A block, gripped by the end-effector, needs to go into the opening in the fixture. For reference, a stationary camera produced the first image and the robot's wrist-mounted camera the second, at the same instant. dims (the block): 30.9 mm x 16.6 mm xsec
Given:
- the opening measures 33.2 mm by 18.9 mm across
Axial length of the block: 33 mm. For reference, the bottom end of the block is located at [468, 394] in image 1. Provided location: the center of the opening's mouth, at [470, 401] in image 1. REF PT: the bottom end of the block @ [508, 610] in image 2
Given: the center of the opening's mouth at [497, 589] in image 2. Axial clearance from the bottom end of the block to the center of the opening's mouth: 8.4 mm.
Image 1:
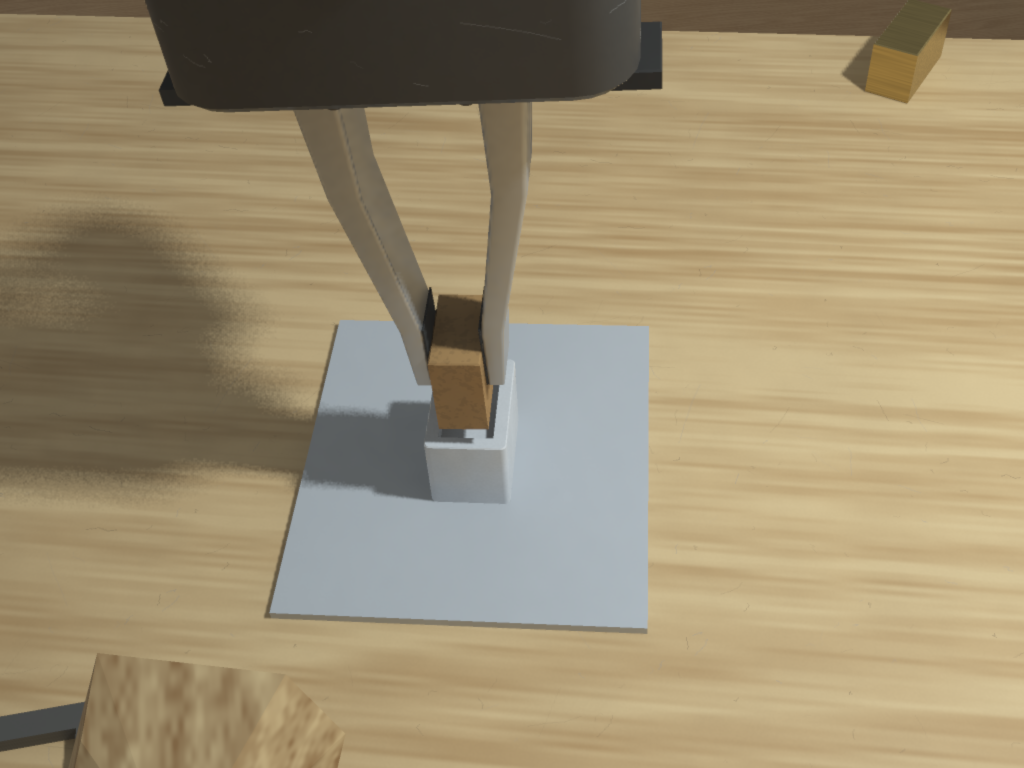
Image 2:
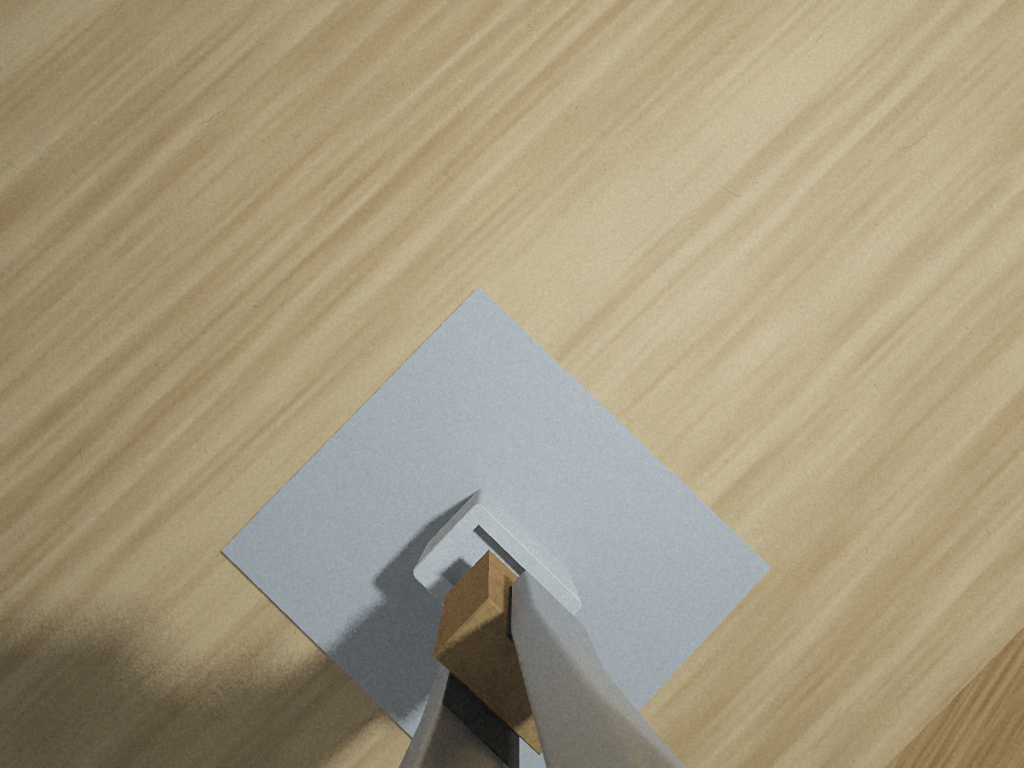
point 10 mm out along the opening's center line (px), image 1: [468, 382]
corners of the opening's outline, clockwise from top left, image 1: [448, 366], [501, 367], [493, 438], [438, 437]
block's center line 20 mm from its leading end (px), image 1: [462, 355]
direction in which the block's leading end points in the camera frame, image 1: [0.07, 0.64, 0.76]
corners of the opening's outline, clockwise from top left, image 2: [478, 524], [562, 605], [516, 654], [432, 572]
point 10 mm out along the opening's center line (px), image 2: [496, 601]
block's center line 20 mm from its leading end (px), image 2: [511, 646]
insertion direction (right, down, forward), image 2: [-0.02, 0.04, 1.00]
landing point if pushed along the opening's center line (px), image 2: [508, 599]
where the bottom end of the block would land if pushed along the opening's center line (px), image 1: [469, 410]

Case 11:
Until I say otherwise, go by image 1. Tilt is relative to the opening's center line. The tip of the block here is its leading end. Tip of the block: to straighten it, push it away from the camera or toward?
Toward

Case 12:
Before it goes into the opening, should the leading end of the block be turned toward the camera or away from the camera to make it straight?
toward

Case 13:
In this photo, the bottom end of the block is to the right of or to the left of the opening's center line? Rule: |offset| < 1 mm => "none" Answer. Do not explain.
none

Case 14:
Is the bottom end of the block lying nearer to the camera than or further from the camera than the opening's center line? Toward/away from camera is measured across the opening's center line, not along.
nearer

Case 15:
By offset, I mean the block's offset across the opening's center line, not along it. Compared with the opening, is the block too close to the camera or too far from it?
Too close

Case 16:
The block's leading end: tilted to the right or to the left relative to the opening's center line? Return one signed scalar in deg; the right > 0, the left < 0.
1.4

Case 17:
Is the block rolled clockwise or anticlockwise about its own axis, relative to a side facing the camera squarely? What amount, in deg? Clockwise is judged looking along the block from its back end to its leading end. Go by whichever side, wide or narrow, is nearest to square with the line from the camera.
11.9 degrees clockwise

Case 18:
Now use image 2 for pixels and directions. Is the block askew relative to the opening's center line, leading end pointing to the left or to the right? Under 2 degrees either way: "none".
none

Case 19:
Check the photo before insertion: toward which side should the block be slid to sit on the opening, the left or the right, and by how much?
The left, 3 mm

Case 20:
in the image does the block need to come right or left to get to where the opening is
left
